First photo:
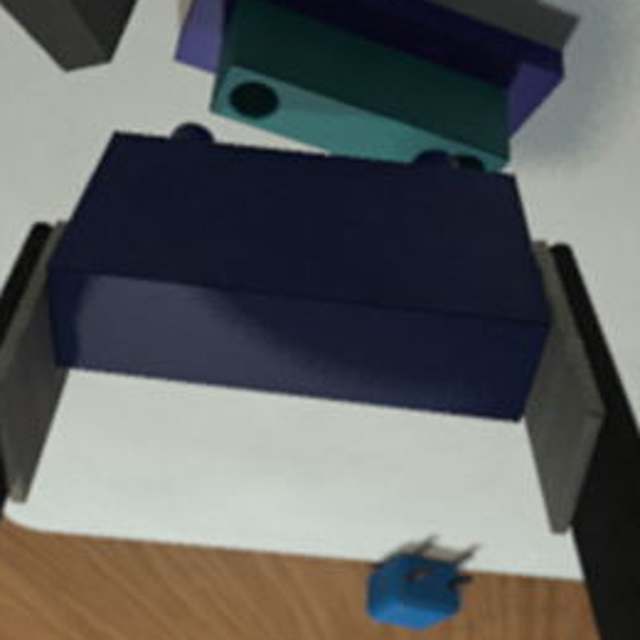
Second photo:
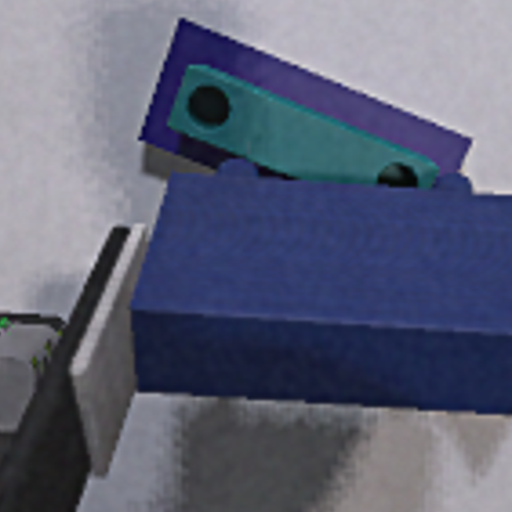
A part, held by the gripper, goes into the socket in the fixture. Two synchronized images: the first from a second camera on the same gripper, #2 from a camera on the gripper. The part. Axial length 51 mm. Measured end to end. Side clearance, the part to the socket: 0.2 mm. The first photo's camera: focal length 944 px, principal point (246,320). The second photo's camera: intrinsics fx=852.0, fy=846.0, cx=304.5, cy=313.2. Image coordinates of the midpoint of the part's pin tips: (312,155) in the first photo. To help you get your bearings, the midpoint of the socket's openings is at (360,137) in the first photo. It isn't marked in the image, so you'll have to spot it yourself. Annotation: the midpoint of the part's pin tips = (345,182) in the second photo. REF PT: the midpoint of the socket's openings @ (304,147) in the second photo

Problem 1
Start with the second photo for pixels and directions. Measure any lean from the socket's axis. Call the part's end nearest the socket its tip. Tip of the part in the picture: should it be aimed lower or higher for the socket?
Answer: lower
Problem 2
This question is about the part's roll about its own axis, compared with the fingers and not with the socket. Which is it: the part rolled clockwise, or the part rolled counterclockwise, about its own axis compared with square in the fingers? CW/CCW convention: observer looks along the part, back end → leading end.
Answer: Clockwise
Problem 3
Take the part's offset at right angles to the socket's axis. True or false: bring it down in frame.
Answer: False
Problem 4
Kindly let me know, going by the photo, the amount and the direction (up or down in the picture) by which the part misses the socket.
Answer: Down, 5.4 mm
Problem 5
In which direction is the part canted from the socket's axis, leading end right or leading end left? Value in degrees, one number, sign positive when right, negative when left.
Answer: 1
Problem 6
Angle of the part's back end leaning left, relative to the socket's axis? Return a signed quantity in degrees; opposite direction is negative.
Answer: 1
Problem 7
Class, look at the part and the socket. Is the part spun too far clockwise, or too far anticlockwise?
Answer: anticlockwise
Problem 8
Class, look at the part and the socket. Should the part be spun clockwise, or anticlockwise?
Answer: clockwise
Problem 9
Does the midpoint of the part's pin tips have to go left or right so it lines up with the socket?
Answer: Left
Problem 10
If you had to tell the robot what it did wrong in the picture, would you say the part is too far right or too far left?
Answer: I'd say it's too far right.
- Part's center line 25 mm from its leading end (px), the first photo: (302,235)
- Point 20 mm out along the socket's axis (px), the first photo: (354,228)
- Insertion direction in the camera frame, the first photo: [0.11, -0.84, 0.53]
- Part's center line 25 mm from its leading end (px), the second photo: (346,259)
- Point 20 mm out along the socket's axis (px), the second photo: (302,159)
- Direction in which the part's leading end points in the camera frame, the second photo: [0.03, -0.62, 0.79]
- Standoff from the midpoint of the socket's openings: 9.7 mm
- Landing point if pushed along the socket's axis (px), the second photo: (343,175)
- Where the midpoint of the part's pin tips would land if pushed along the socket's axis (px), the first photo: (316,112)
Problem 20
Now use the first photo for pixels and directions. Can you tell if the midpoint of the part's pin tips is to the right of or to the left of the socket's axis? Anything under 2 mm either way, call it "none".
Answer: Left
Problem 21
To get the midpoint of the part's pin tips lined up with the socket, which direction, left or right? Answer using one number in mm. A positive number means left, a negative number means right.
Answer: -7.8
